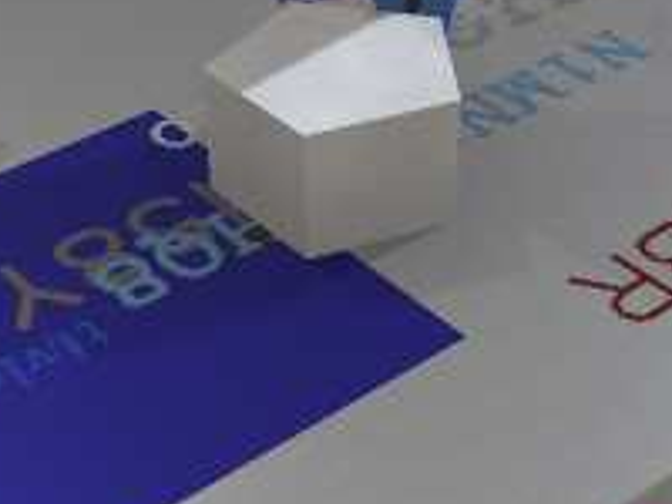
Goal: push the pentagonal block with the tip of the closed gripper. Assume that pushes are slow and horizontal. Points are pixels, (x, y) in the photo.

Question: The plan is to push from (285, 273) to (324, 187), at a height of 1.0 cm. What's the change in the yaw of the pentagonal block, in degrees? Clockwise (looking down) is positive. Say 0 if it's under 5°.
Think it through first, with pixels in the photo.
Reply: In the photo, it goes mostly up.
The center of mass is at (340, 123). Projected to the push's height, it's at (341, 148).
The push's line passes through the center of mass.
Pushing up, through the center of mass, slides it with almost no turn.
Answer: 0
